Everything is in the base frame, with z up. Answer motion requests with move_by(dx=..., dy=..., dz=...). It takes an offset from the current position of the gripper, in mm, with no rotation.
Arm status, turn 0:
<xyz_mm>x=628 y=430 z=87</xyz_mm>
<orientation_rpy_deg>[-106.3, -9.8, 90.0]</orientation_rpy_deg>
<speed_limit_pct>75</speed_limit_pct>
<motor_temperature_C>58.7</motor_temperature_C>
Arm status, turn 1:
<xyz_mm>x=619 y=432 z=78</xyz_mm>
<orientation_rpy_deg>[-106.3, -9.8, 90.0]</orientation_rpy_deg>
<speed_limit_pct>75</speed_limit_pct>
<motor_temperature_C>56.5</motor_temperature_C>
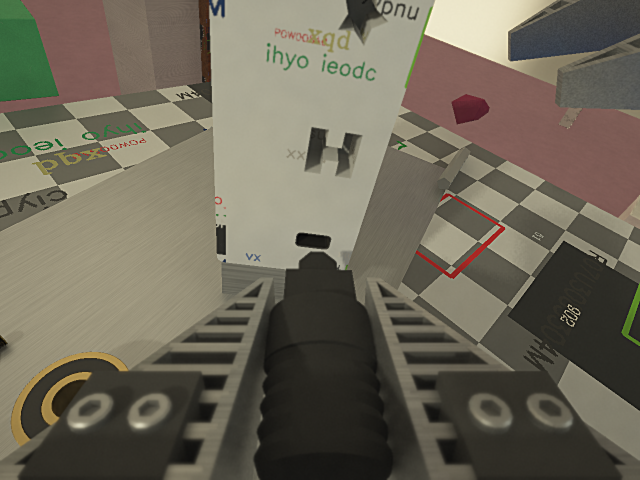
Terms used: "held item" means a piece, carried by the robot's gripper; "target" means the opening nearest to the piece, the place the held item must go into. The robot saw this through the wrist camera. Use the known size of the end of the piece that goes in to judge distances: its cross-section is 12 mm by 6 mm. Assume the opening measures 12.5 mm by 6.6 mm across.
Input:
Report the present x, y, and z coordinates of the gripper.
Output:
x=619 y=432 z=78

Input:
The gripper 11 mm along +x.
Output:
move_by(dx=11, dy=0, dz=0)
